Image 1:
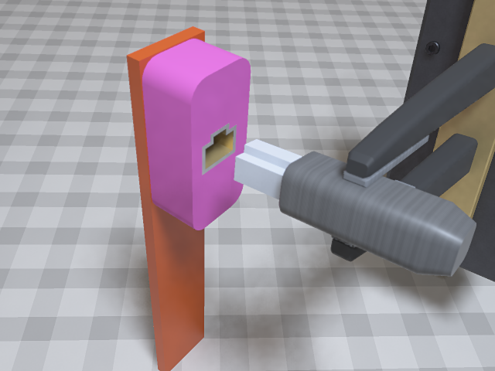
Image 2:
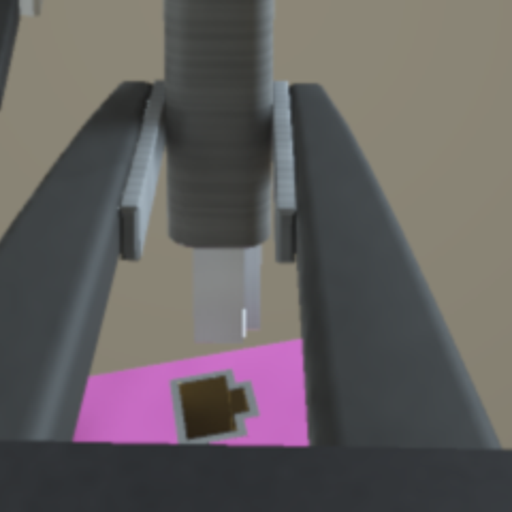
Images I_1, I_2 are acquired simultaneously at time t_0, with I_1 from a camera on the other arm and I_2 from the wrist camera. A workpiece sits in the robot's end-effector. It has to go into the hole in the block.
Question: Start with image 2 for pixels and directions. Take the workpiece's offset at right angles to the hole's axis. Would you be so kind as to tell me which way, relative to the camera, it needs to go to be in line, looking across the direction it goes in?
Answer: Toward the camera
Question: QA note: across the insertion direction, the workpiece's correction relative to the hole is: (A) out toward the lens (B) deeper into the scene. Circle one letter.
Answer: A
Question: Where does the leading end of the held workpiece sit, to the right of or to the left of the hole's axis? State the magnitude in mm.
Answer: Right, 3.3 mm
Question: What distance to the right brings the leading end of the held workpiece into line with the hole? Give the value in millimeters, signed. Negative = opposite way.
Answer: -3.3
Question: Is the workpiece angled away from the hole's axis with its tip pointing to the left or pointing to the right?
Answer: Left
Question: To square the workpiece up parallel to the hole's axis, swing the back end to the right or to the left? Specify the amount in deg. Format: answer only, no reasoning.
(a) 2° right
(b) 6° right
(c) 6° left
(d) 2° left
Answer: c
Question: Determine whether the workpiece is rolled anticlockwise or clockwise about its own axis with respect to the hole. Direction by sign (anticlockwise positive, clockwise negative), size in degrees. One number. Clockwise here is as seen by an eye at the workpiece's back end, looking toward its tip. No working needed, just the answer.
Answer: -10
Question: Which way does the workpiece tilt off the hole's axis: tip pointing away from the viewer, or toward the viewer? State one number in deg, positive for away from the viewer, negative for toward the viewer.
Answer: -1
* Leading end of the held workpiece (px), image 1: (248, 161)
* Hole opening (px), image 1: (219, 149)
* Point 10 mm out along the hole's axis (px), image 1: (248, 164)
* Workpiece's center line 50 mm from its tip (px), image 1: (436, 238)
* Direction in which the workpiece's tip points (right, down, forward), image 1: [-0.79, -0.35, 0.51]
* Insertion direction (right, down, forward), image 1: [-0.79, -0.42, 0.44]
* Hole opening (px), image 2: (206, 406)
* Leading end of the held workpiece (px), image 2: (220, 319)
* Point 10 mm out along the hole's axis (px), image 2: (199, 344)
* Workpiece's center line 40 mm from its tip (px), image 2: (219, 44)
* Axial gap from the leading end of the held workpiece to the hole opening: 11.6 mm
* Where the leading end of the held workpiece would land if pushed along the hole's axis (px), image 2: (228, 390)
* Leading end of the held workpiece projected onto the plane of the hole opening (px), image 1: (213, 143)
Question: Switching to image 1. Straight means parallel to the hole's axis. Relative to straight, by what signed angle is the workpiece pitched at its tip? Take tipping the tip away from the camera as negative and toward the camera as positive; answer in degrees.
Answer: -4°
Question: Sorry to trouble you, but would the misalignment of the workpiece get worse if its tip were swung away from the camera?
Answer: Yes
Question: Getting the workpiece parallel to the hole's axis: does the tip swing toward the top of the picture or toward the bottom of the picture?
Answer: Up
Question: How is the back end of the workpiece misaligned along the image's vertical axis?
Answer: Tilted up
